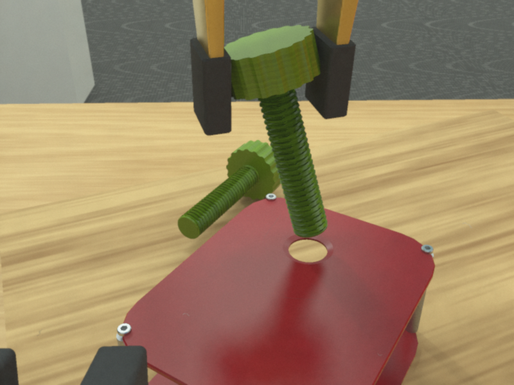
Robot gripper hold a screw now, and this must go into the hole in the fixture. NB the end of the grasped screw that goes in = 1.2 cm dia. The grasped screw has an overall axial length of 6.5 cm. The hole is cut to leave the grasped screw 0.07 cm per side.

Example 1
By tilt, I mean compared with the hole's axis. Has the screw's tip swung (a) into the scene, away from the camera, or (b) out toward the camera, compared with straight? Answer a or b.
b

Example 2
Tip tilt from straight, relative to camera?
2.2° toward the camera.

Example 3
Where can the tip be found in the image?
(310, 228)

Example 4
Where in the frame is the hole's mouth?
(308, 248)

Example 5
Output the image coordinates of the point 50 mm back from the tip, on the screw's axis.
(275, 89)

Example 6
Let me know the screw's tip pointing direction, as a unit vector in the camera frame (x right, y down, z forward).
[0.25, 0.85, 0.46]

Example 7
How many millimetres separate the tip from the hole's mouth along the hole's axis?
8 mm

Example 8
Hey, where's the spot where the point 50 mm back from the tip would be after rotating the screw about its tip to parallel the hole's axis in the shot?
(319, 88)

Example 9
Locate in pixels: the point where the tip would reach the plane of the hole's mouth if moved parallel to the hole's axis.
(309, 247)
